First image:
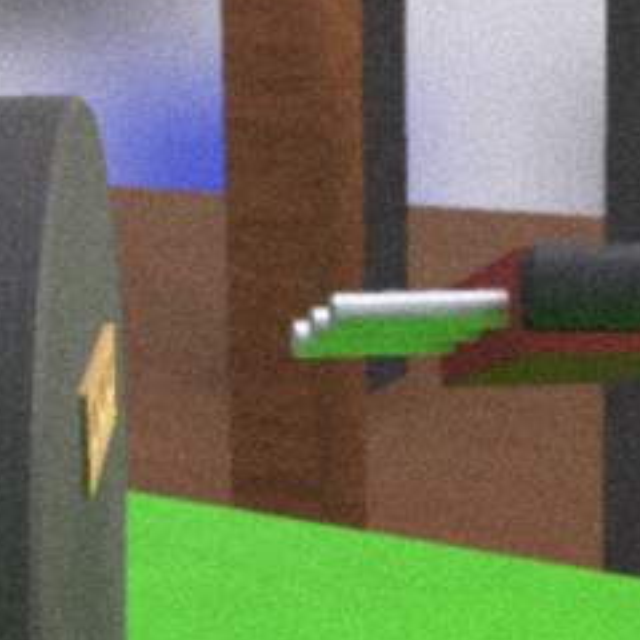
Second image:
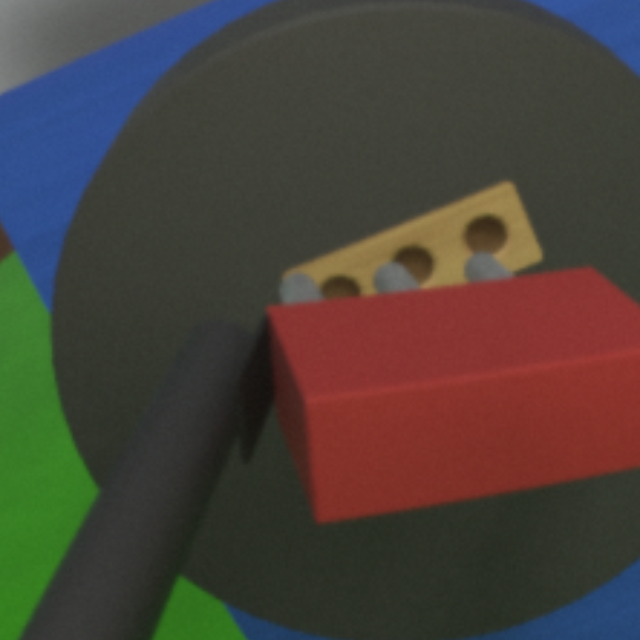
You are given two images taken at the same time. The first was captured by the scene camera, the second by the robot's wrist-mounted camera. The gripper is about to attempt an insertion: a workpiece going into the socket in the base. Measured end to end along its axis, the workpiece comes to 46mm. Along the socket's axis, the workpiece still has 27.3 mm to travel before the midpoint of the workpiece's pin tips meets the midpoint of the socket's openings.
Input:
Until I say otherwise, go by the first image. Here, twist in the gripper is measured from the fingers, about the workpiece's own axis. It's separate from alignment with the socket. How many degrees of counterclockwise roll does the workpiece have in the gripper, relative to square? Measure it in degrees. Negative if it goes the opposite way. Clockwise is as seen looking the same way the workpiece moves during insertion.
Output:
1

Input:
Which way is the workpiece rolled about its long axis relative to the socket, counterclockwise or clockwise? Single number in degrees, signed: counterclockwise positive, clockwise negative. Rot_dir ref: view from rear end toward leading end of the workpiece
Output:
-21

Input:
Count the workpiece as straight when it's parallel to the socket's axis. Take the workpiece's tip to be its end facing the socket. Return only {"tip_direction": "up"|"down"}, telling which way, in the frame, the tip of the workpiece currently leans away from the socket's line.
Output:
{"tip_direction": "down"}

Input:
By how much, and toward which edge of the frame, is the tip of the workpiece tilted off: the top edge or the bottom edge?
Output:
2° toward the bottom edge

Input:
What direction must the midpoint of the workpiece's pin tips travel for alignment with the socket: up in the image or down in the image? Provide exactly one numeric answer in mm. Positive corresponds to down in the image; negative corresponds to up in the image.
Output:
10

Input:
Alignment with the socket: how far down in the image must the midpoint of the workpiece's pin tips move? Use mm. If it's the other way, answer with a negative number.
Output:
10

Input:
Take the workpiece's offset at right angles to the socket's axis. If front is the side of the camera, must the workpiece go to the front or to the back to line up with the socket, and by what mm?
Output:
To the back, 3 mm.

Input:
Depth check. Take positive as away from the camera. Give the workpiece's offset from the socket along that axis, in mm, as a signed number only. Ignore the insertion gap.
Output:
-3

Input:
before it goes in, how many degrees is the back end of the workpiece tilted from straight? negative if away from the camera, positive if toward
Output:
-11°

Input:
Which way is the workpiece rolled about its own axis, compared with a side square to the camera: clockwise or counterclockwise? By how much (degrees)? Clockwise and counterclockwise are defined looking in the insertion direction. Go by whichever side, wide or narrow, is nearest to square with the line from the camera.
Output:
clockwise, 8°
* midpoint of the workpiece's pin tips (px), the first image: (312, 327)
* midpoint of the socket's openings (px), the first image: (102, 405)
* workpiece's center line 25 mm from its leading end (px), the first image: (503, 321)
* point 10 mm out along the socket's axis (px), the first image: (179, 405)
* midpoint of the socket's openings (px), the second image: (413, 268)
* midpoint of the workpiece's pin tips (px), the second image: (391, 279)
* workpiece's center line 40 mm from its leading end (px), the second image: (486, 409)
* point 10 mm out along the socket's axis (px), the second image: (417, 294)
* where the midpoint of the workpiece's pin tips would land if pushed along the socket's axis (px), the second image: (381, 209)
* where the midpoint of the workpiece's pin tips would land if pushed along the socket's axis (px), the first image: (99, 328)
